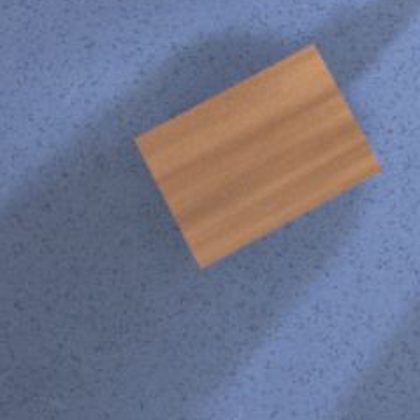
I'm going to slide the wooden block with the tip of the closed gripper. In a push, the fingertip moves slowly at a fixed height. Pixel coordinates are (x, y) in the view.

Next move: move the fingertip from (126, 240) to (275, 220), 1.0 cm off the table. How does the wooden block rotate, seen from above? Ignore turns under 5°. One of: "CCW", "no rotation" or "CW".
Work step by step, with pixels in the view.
In the view, it goes mostly right.
The center of mass is at (260, 152).
The push's line passes below the center of mass.
Pushing right, below the center of mass, turns it counterclockwise.
Answer: CCW
